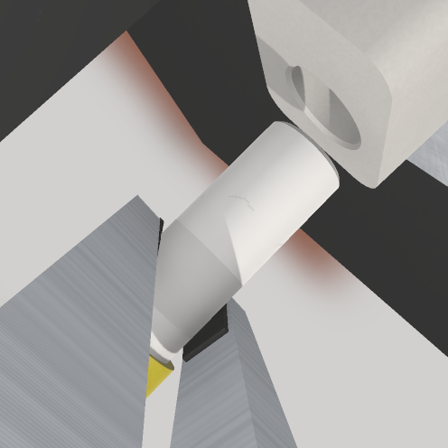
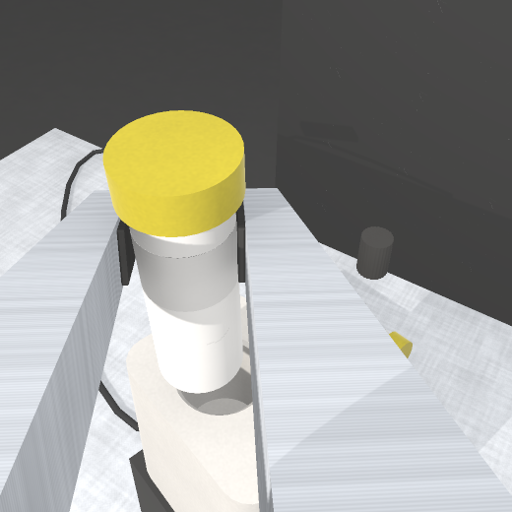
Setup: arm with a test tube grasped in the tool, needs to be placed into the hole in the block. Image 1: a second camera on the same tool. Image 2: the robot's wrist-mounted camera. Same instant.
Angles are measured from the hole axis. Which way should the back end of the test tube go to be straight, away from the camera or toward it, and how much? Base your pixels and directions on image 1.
Away from the camera, 2.1 degrees.
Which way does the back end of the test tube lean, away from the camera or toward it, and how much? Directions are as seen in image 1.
Toward the camera, 2.1 degrees.
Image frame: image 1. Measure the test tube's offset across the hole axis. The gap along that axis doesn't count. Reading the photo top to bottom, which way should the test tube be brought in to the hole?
Toward the top
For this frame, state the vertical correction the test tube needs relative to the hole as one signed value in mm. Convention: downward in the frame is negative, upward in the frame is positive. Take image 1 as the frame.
+5 mm
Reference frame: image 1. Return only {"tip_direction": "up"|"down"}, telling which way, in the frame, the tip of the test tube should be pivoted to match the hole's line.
{"tip_direction": "down"}
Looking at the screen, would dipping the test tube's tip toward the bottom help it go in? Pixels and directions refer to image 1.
Yes
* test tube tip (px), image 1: (308, 153)
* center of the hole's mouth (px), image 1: (322, 109)
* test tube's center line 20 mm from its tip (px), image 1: (240, 221)
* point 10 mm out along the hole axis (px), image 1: (287, 141)
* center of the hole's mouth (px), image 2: (221, 373)
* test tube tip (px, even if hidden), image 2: (201, 357)
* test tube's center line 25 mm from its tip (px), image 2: (191, 285)
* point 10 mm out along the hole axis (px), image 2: (220, 346)
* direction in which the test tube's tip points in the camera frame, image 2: [0.01, 0.74, 0.67]
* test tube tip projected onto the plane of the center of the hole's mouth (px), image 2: (202, 380)
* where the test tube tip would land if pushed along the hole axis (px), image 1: (337, 125)
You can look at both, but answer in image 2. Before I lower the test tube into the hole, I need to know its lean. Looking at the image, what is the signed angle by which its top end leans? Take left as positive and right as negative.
1.9°
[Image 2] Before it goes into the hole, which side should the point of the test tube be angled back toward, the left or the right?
It should be angled back toward the left.
